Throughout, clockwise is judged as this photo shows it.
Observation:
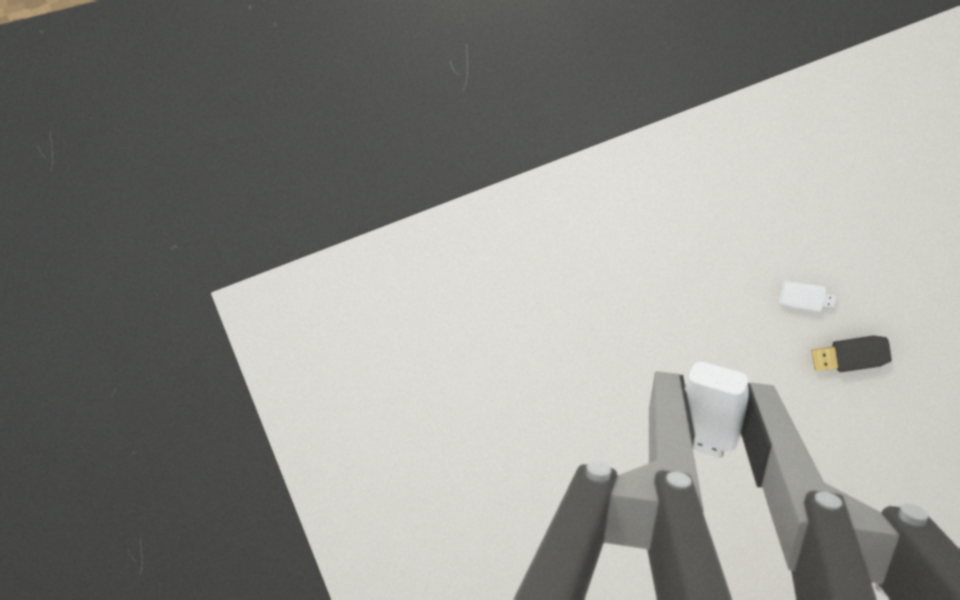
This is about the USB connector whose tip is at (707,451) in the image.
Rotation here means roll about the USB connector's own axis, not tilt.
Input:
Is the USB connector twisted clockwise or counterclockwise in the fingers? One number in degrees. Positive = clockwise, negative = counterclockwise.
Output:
+19
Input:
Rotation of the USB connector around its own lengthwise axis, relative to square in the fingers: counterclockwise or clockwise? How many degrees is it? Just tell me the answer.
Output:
Clockwise, 19°
